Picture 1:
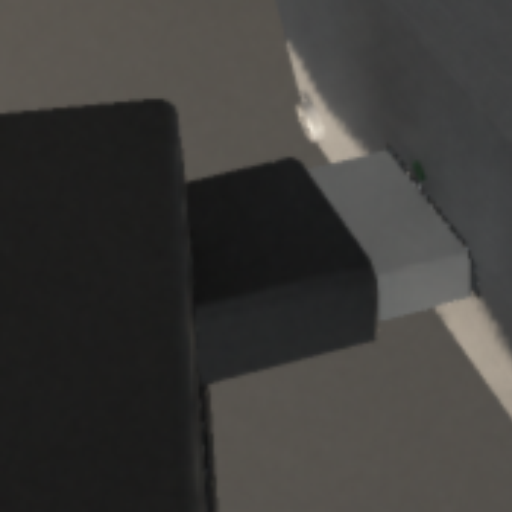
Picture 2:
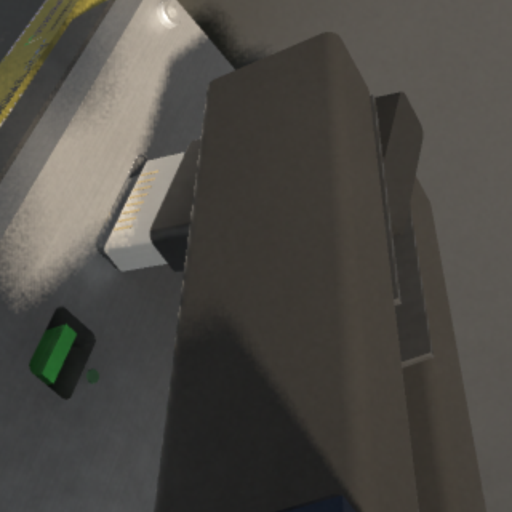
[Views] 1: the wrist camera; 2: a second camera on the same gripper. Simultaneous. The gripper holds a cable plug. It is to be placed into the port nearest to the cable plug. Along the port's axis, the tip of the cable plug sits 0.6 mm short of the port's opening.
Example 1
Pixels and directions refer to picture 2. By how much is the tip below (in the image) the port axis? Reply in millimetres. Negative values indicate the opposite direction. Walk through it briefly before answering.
Tip at (134, 214), port at (131, 210)
Gap along the axis ≈ 0.6 mm
Pushed straight in, it lands at (131, 215)
Its miss has a component of 4.9 px toward the bottom of the picture
Scale that way ≈ 6.32 px/mm
Offset = 4.9 / 6.32 = 0.8 mm
=> 0.8
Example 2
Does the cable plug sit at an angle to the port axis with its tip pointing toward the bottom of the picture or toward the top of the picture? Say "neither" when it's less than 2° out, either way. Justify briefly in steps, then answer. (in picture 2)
Tip at (134, 214)
30 mm back along its center line: (299, 180)
If it were straight, that would be at (283, 156)
The difference has a component of 28.4 px toward the bottom of the picture
At about 6.98 px/mm, that's 28.4 / 6.98 = 4.1 mm
Its back end leans asin(4.1 / 30) = 8° that way, so its tip points toward the top of the picture
=> Up
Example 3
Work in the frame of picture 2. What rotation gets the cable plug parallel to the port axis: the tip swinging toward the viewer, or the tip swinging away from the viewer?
Away
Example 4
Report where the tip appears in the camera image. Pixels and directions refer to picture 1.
(427, 220)
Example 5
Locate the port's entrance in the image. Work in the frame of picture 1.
(432, 218)
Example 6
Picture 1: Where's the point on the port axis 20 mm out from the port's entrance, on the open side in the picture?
(241, 291)
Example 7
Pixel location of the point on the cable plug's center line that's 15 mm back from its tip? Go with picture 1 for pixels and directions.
(281, 257)
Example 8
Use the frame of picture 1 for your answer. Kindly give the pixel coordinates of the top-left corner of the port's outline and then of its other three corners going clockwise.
(386, 142), (470, 250), (482, 302), (397, 190)
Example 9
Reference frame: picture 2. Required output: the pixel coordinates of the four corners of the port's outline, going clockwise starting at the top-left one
(140, 153), (163, 178), (121, 271), (94, 246)
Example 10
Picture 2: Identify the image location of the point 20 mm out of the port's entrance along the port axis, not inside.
(226, 173)
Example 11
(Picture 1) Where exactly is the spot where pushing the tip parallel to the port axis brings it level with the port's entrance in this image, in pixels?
(433, 218)
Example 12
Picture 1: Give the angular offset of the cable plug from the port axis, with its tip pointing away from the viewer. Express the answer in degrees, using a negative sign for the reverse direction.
6
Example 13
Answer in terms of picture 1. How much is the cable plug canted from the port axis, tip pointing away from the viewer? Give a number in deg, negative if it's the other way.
6
